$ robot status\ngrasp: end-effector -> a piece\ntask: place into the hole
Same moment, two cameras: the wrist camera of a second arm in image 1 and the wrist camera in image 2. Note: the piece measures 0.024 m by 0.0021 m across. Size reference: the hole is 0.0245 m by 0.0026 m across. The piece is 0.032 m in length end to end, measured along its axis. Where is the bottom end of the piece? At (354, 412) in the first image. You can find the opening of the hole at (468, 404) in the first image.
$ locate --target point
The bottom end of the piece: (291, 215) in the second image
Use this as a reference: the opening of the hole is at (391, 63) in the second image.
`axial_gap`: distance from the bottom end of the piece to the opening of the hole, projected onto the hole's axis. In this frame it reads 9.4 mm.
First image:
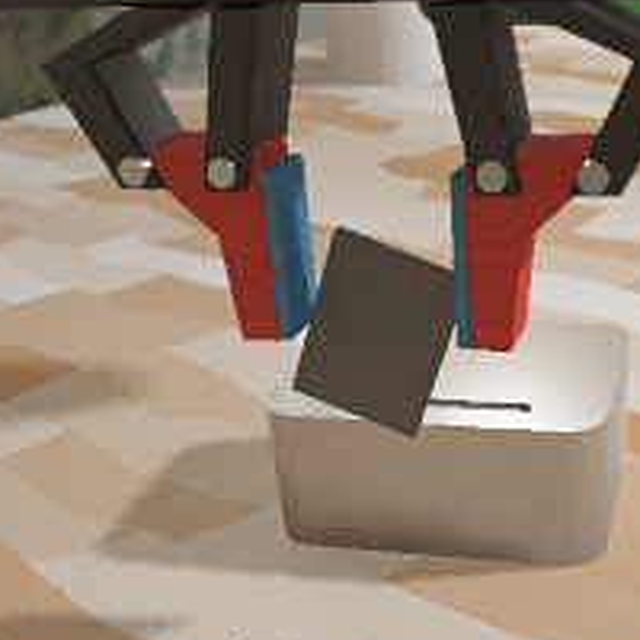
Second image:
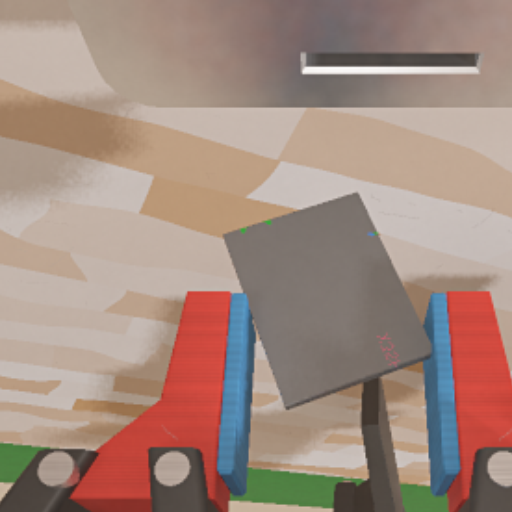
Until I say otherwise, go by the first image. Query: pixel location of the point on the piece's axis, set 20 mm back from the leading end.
(384, 315)

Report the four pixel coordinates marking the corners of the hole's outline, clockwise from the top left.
(411, 398), (530, 405), (528, 411), (407, 404)

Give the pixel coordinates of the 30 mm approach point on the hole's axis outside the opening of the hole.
(461, 258)

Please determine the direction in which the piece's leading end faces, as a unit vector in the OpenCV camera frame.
[-0.30, 0.77, 0.56]

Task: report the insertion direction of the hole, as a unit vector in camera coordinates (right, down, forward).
[0.05, 0.84, 0.54]

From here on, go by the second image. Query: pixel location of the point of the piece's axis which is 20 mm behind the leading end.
(333, 314)

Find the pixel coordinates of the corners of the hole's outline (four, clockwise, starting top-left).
(304, 55), (480, 55), (476, 70), (305, 70)

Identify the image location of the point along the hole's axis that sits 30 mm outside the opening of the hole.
(399, 246)

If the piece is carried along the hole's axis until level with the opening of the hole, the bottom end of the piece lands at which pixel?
(293, 170)

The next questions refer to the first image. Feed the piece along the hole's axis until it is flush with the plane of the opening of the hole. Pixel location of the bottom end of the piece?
(359, 458)

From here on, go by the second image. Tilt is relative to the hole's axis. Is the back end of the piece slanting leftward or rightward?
It slants rightward.

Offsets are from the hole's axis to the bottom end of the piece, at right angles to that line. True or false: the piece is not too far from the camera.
False

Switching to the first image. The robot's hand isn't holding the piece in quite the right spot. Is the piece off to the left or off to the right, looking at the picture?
It's off to the left.

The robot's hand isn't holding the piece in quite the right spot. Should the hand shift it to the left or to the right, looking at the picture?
It should shift it to the right.
